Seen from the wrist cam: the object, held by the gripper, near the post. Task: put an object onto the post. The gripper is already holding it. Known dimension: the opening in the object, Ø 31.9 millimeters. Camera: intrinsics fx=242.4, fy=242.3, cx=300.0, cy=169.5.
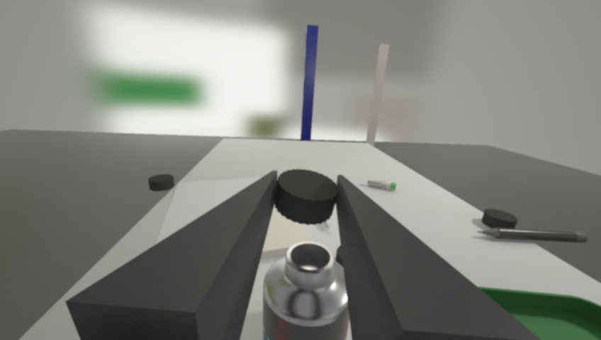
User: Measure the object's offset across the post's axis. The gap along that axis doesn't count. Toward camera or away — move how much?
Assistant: 11 mm toward the camera.
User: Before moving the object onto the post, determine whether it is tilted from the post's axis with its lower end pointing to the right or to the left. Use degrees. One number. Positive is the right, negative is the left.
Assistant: -8
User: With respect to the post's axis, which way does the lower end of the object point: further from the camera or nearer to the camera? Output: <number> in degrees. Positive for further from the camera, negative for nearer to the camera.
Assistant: +7
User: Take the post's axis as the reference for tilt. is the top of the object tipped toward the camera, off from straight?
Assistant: yes
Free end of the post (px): (310, 255)
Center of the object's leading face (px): (303, 205)
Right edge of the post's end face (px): (333, 257)
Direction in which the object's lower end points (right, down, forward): [-0.18, 0.89, 0.43]
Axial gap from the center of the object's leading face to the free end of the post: 29 mm
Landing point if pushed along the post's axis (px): (300, 244)
